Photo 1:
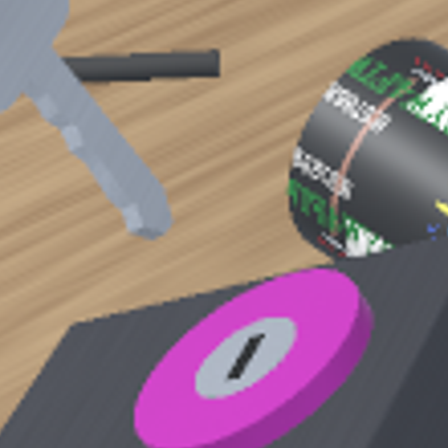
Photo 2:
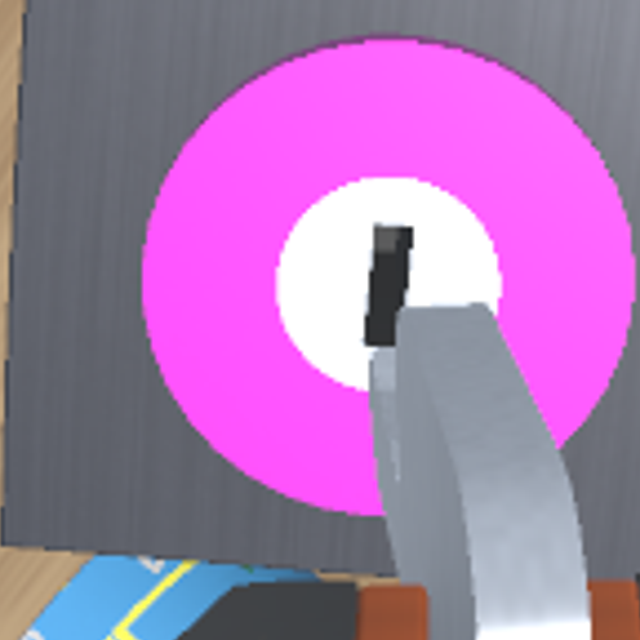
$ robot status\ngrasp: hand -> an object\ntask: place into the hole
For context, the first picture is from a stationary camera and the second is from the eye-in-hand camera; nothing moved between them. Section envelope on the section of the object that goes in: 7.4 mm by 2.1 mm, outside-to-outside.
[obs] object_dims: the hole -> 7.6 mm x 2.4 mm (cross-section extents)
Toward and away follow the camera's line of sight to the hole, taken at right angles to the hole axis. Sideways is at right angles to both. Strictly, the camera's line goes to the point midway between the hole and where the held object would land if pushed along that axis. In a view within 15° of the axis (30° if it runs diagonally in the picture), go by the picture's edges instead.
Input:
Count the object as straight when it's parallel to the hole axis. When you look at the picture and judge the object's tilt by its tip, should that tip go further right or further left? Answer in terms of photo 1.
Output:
The tip should go further left.
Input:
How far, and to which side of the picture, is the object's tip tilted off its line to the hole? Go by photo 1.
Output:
2.9° to the right
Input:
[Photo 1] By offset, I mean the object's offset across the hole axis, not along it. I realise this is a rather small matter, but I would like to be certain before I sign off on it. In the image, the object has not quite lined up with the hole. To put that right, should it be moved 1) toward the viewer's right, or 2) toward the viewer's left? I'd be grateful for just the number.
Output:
2
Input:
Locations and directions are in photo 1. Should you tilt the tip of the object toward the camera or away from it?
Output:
away
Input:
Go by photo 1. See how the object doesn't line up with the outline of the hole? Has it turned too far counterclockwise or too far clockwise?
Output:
counterclockwise
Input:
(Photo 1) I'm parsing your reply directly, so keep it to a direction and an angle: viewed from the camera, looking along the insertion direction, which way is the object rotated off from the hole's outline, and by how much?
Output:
counterclockwise 7.7°
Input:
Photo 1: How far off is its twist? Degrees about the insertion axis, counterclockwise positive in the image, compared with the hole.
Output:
+7.7
